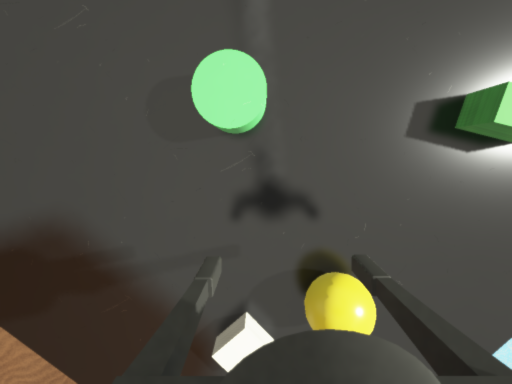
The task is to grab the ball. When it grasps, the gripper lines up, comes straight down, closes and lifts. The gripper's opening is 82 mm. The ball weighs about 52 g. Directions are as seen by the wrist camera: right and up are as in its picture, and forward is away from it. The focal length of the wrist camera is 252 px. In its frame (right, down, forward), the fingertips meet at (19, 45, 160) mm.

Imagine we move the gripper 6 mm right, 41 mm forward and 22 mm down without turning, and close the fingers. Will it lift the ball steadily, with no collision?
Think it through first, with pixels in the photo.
Open fingertips: (235, 277) and (338, 276)
Their height above the table: 31 mm
Way in: a finger hits the ball at (346, 290).
Answer: No.

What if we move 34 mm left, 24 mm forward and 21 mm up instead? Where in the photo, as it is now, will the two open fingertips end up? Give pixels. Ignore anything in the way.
(179, 226) and (291, 224)

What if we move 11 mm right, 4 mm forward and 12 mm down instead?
(239, 280) and (366, 279)

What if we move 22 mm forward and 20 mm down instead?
(225, 283) and (339, 282)

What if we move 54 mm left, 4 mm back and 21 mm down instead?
(134, 299) and (266, 298)

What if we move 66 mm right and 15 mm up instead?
(325, 241) and (456, 239)

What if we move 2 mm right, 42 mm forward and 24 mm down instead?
(230, 279) and (333, 278)

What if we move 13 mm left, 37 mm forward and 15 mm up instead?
(211, 231) and (317, 230)
